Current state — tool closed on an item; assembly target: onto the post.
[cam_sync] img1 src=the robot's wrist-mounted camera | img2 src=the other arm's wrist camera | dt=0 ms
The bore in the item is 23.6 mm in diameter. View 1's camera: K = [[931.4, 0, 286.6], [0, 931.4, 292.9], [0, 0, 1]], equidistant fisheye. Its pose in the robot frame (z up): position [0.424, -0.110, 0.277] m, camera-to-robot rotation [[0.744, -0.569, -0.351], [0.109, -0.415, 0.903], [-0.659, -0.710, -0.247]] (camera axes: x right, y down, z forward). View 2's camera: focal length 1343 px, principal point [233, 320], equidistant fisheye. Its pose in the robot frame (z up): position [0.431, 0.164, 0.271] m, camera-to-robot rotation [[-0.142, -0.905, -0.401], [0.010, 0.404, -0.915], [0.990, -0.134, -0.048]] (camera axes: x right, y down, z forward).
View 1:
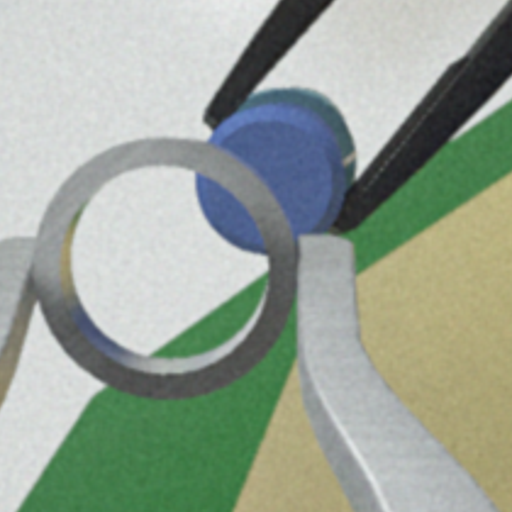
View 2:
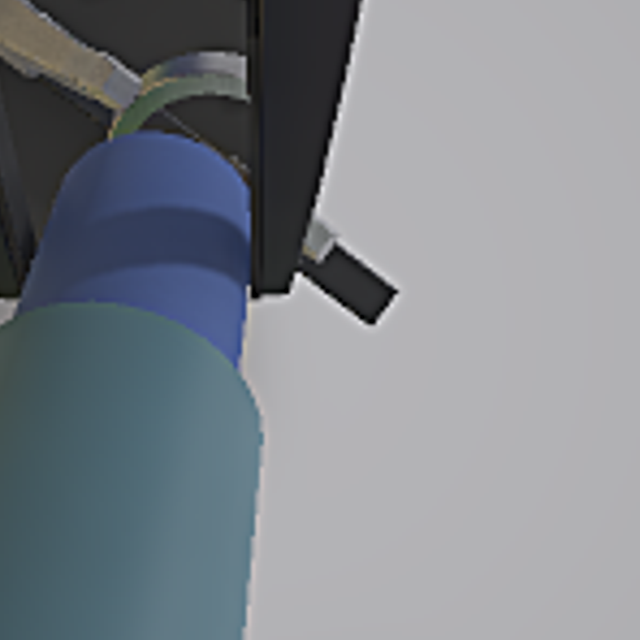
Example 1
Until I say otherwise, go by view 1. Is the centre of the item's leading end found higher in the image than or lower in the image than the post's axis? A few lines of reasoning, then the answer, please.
Leading end at [169, 262], post at [268, 183]
Gap along the axis ≈ 30.6 mm
Pushed straight on, it lands at [203, 224]
Its miss has a component of 41.7 px down in the image
Scale that way ≈ 6.66 px/mm
Offset = 41.7 / 6.66 = 6.3 mm
So: lower
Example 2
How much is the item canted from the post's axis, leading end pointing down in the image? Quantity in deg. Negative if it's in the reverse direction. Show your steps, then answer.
Leading end at [169, 262]
10 mm back along its center line: [157, 279]
If it were straight, that would be at [153, 280]
The difference has a component of 1.0 px up in the image
At about 9.12 px/mm, that's 1.0 / 9.12 = 0.1 mm
Its back end leans asin(0.1 / 10) = 1° that way, so its leading end points down in the image
So: 1
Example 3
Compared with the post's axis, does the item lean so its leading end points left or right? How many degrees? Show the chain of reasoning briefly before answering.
Leading end at [169, 262]
10 mm back along its center line: [157, 279]
If it were straight, that would be at [153, 280]
The difference has a component of 4.0 px right
At about 9.13 px/mm, that's 4.0 / 9.13 = 0.4 mm
Its back end leans asin(0.4 / 10) = 2° that way, so its leading end points left
So: left, 2 deg
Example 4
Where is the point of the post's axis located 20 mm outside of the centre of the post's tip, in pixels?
[259, 199]
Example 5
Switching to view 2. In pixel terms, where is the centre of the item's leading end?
[212, 169]
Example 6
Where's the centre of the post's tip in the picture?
[157, 212]
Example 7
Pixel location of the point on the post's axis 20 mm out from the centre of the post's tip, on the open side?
[177, 131]
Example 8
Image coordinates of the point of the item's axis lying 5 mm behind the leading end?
[215, 151]
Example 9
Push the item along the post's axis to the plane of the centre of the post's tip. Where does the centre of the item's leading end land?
[189, 295]
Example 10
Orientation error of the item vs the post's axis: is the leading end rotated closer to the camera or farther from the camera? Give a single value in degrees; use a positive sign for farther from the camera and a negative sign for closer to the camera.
2
